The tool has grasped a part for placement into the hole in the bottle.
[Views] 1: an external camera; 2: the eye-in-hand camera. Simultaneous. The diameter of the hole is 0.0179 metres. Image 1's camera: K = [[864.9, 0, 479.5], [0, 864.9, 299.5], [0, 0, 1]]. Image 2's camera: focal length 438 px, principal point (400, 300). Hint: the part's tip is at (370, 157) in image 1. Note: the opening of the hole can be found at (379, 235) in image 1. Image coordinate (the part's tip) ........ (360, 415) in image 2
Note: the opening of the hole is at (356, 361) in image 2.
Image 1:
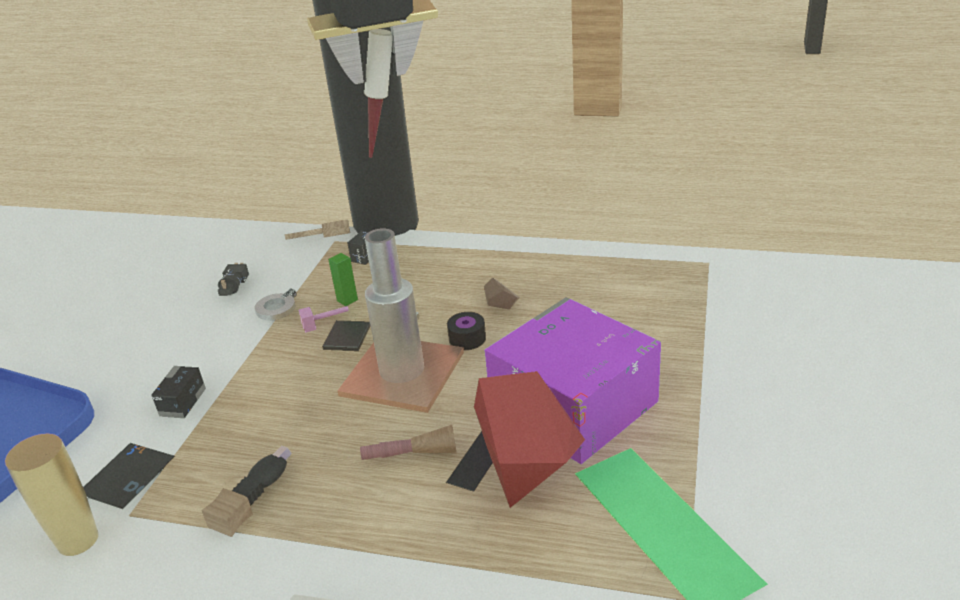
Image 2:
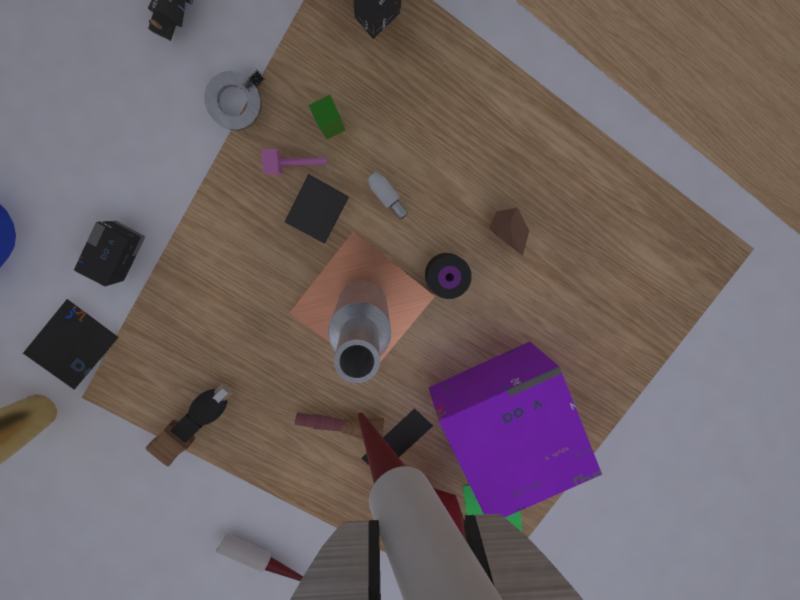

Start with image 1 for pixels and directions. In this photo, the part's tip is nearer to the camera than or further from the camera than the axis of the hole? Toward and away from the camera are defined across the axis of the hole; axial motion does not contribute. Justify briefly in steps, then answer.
Image 1: tip at (370, 157), hole at (379, 235)
Image 2: tip at (360, 415), hole at (356, 361)
Let g be the gap along the axis, d the offset away from image 1's camera, and s the offset to the right in image 1
s ≈ 3.1 mm
In image 1 it looks 59.2 mm out along the axis: 0.88 g + 0.48 d = 59.2
In image 2 it looks 19.0 mm out along the axis: 0.34 g - 0.94 d + 0.04 s = 19.0
Solving: g = 65.3 mm, d = 3.6 mm
=> further
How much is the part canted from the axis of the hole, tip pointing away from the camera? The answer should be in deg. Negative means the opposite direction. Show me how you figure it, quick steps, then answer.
If it were straight, the part would be seen about 67° from end-on
It's seen about 70° from end-on
Its rear end leans 70 - 67 = 3° further from the camera, so its tip points nearer to the camera
=> -3
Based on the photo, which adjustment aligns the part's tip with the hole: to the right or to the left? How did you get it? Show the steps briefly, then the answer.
Tip at (370, 157), hole at (379, 235)
Gap along the axis ≈ 65.4 mm
Pushed straight in, it lands at (383, 233)
Its miss has a component of 3.9 px to the right
Scale that way ≈ 1.27 px/mm
Offset = 3.9 / 1.27 = 3.1 mm
=> left
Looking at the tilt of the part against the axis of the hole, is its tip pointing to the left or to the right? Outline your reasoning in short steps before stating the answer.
Tip at (370, 157)
50 mm back along its center line: (376, 91)
If it were straight, that would be at (360, 93)
The difference has a component of 16.1 px to the right
At about 1.39 px/mm, that's 16.1 / 1.39 = 11.6 mm
Its rear end leans asin(11.6 / 50) = 13° that way, so its tip points to the left
=> left
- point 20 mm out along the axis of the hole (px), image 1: (375, 213)
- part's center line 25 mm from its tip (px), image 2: (377, 450)
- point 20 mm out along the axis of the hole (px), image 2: (355, 376)
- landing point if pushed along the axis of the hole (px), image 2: (363, 355)
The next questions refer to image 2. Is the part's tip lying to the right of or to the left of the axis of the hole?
right
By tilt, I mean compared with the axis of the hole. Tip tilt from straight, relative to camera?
2° away from the camera.
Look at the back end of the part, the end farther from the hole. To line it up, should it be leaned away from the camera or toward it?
Away
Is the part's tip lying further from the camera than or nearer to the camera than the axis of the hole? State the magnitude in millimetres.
nearer, 3.5 mm
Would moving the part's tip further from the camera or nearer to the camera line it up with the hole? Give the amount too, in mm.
further, 3.5 mm
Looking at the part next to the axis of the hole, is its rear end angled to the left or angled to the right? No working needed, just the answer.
right
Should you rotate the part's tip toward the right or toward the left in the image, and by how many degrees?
Toward the right, 13°
